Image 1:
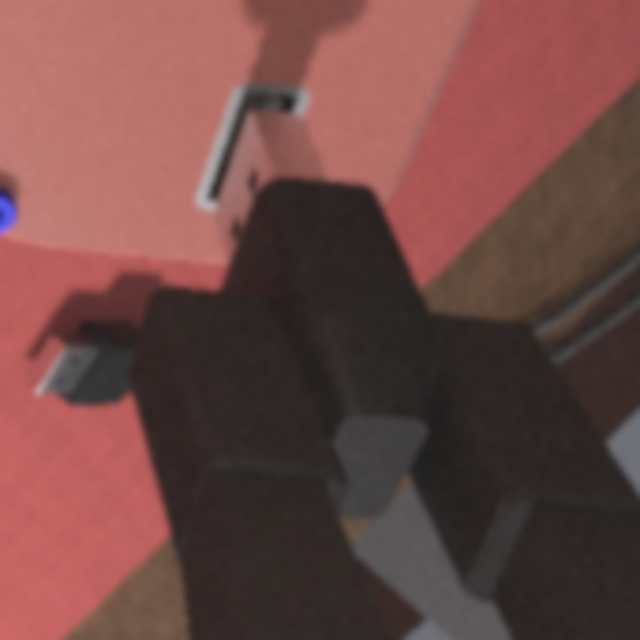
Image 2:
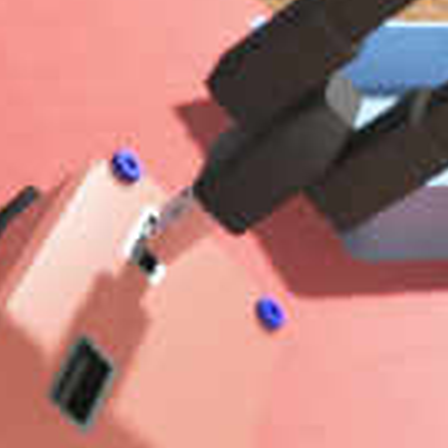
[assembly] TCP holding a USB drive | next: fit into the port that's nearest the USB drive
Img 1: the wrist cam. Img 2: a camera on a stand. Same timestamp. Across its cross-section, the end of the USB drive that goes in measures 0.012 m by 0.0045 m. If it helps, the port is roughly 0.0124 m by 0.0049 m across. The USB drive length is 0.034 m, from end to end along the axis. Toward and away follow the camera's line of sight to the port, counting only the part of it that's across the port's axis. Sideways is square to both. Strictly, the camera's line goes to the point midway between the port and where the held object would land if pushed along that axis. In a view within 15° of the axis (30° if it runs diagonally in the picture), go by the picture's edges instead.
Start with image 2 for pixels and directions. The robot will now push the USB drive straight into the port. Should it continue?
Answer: Yes. It's lined up and straight, so slide it straight in.
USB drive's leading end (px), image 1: [255, 165]
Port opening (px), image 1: [251, 149]
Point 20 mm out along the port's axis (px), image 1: [307, 307]
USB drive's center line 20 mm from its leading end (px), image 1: [313, 327]
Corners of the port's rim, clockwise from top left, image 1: [243, 90], [300, 95], [258, 206], [204, 201]
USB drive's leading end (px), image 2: [163, 235]
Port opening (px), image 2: [151, 244]
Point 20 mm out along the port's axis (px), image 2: [254, 165]
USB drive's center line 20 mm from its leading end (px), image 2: [266, 156]
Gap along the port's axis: 2 mm
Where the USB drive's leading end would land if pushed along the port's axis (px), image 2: [152, 244]
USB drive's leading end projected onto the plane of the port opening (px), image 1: [250, 150]
